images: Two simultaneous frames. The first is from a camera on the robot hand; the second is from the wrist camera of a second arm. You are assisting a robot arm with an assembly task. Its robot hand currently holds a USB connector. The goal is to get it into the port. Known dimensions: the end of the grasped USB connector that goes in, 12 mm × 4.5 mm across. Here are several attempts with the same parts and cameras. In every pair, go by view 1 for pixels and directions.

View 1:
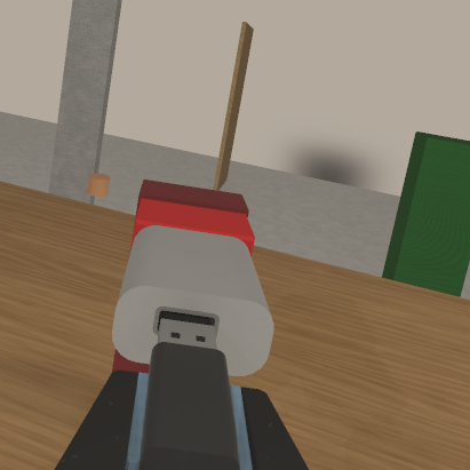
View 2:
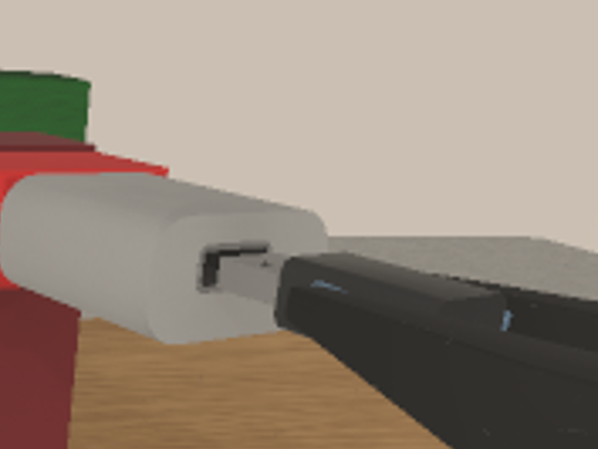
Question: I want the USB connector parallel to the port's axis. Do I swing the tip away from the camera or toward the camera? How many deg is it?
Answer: 0 degrees
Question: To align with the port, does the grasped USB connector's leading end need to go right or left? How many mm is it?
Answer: 0.0 mm
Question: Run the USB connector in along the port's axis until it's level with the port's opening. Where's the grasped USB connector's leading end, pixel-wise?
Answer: (186, 324)

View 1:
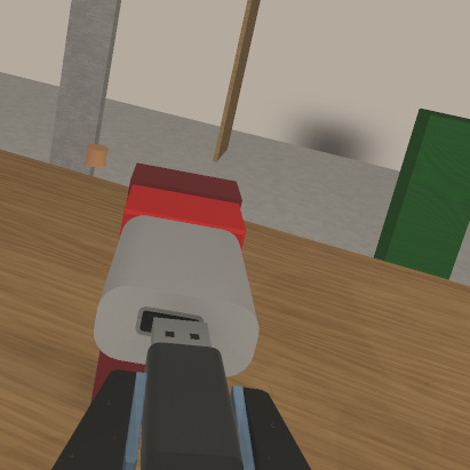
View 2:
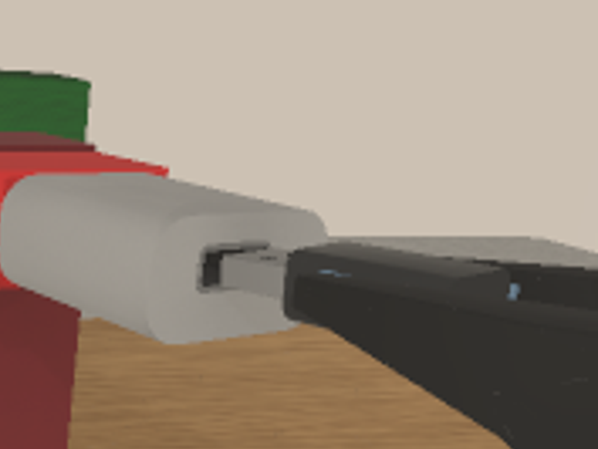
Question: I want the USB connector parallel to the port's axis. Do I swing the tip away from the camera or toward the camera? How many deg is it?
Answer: Toward, 3 degrees
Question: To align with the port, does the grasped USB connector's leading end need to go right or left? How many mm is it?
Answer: Left, 2.2 mm
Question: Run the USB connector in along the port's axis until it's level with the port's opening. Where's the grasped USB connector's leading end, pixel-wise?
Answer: (179, 326)
